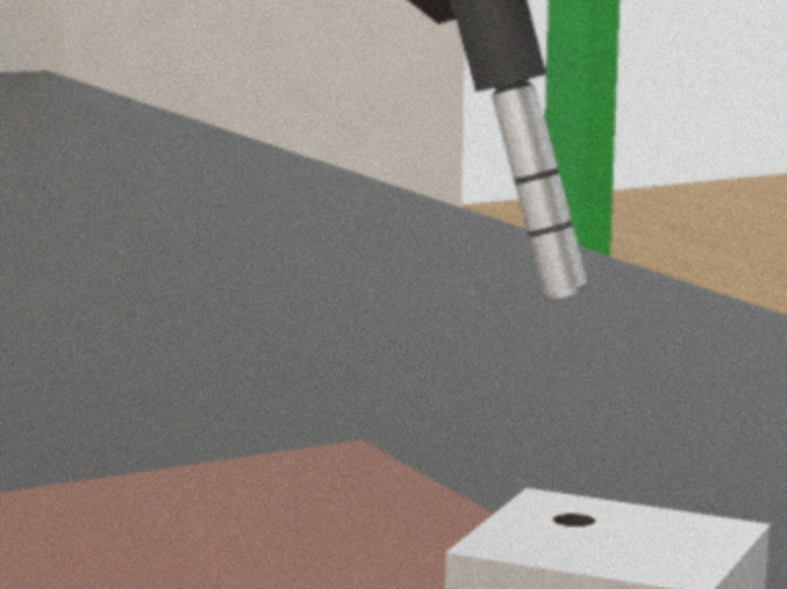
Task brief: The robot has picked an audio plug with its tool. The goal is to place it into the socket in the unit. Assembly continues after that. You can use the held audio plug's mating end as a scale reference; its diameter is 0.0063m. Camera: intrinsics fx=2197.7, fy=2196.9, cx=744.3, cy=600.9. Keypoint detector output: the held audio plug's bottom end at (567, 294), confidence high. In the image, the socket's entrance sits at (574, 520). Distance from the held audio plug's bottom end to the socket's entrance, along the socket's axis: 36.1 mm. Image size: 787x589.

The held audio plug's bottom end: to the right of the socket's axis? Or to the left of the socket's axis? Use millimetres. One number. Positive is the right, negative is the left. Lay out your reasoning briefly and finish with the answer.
Bottom at (567, 294), socket at (574, 520)
Gap along the axis ≈ 36.1 mm
Pushed straight in, it lands at (559, 534)
Its miss has a component of 13.9 px to the left
Scale that way ≈ 6.73 px/mm
Offset = 13.9 / 6.73 = 2.1 mm
Answer: -2.1
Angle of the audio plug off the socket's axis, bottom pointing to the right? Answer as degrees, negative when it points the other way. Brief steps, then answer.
Bottom at (567, 294)
30 mm back along its center line: (511, 83)
If it were straight, that would be at (574, 79)
The difference has a component of 63.2 px to the left
At about 7.3 px/mm, that's 63.2 / 7.3 = 8.7 mm
Its tail end leans asin(8.7 / 30) = 17° that way, so its bottom points to the right
Answer: 17
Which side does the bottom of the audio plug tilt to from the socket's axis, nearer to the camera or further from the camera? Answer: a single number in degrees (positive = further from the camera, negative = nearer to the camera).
-9
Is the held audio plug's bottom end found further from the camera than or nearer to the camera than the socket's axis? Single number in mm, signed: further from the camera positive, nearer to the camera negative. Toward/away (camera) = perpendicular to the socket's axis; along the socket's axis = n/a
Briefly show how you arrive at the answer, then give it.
Bottom at (567, 294), socket at (574, 520)
Gap along the axis ≈ 36.1 mm
Pushed straight in, it lands at (559, 534)
Its miss has a component of 14.5 px nearer to the camera
Scale that way ≈ 2.24 px/mm
Offset = 14.5 / 2.24 = 6.5 mm
Answer: -6.5
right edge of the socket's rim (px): (596, 521)
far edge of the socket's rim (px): (574, 513)
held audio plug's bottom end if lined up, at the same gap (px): (582, 284)
